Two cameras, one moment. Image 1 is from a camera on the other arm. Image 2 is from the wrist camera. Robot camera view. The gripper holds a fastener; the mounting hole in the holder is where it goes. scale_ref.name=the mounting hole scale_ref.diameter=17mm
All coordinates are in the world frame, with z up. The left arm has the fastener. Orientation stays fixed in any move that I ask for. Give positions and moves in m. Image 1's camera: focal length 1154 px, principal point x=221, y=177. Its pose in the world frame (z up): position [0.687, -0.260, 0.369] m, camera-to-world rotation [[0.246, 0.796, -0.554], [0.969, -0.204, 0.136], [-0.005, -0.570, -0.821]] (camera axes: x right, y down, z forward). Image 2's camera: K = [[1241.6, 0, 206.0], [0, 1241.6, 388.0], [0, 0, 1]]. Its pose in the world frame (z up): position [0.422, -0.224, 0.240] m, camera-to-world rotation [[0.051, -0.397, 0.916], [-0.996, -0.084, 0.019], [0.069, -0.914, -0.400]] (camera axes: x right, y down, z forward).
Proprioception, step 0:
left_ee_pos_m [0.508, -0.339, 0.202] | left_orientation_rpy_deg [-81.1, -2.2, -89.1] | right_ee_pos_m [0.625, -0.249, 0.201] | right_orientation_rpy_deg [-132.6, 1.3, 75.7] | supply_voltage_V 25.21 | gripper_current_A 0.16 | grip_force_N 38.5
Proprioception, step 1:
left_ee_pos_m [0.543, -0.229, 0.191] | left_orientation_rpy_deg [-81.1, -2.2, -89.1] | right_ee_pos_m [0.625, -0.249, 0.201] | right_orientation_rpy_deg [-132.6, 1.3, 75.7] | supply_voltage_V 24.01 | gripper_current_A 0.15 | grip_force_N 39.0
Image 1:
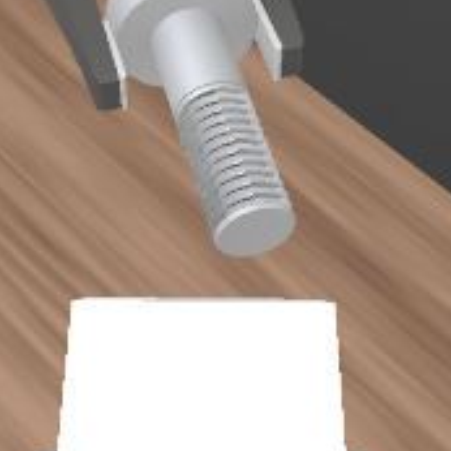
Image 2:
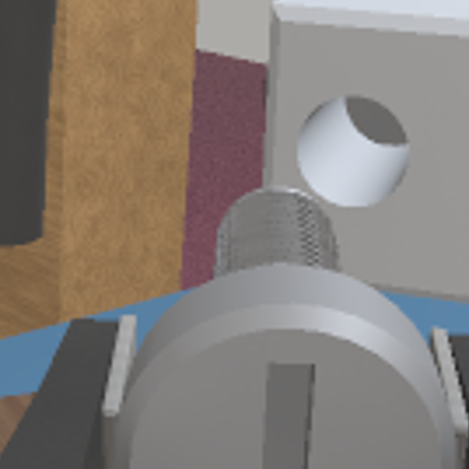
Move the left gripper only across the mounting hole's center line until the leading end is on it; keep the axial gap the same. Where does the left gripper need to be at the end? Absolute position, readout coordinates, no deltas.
[0.542, -0.233, 0.196]
